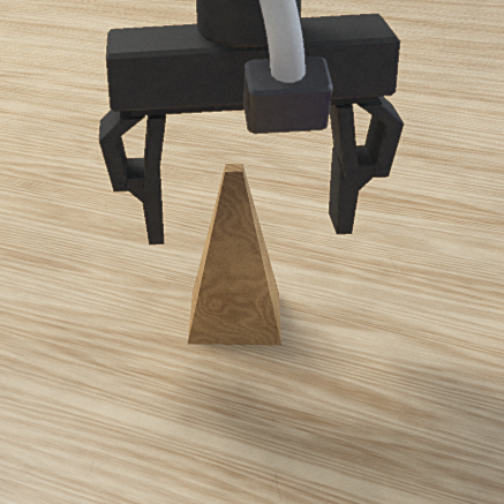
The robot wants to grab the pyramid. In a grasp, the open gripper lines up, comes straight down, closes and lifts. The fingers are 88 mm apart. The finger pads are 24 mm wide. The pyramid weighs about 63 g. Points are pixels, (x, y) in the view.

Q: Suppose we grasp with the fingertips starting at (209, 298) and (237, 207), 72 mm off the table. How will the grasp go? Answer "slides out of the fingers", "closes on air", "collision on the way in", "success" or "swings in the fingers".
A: collision on the way in
